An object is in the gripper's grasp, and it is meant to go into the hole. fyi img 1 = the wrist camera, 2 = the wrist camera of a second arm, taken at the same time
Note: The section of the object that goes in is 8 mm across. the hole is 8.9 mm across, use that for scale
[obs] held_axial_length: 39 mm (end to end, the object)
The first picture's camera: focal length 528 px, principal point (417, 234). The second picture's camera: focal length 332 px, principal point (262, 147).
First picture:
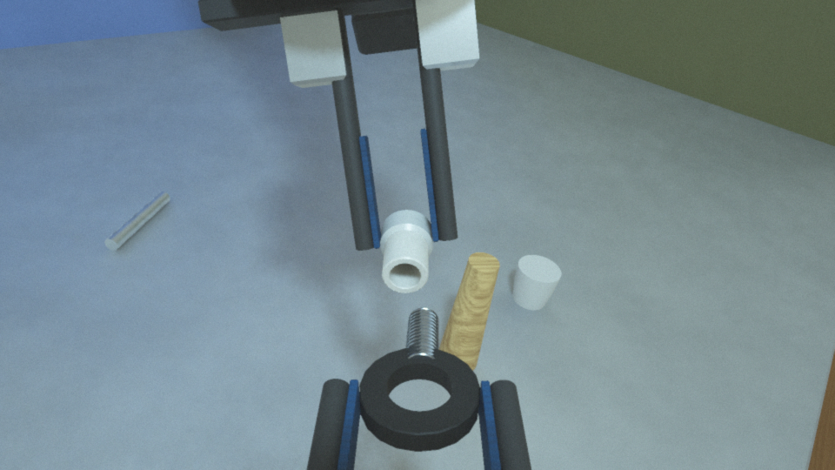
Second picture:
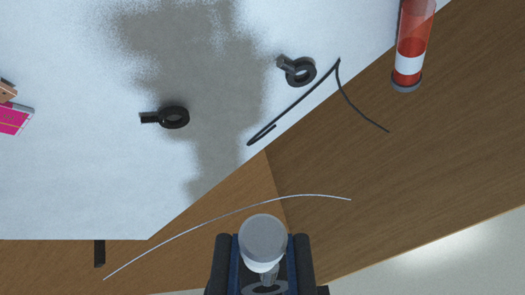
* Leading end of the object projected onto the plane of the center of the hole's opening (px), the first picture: (423, 275)
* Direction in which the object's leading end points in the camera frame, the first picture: [0.04, -0.47, 0.88]
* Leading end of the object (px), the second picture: (270, 264)

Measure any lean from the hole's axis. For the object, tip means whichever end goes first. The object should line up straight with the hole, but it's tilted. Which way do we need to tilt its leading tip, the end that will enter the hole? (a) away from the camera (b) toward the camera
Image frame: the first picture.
b

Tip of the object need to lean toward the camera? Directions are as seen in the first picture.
Yes
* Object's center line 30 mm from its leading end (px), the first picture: (418, 407)
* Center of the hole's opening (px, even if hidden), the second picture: (260, 254)

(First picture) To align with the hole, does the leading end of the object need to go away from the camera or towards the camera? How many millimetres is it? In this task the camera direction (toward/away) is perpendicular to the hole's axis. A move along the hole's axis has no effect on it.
Away, 0.3 mm
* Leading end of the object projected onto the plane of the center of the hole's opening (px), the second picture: (273, 254)
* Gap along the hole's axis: 17.6 mm

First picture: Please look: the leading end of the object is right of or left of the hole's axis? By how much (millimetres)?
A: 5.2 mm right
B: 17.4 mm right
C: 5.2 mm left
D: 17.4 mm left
A

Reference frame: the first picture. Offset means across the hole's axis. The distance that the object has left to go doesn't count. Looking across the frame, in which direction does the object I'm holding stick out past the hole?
To the right.
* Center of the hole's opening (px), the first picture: (405, 276)
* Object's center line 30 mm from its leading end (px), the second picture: (265, 286)
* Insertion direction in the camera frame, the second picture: [0.05, -0.53, -0.85]
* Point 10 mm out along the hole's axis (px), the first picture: (404, 300)
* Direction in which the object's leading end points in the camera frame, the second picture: [0.07, -0.63, -0.77]
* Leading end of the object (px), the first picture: (423, 319)

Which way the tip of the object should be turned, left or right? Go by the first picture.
It should be turned to the left.

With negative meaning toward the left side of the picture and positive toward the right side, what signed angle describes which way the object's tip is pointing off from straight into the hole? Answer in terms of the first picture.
+2°
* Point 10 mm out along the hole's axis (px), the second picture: (259, 261)

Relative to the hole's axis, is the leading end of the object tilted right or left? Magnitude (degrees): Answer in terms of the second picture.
Right, 1°
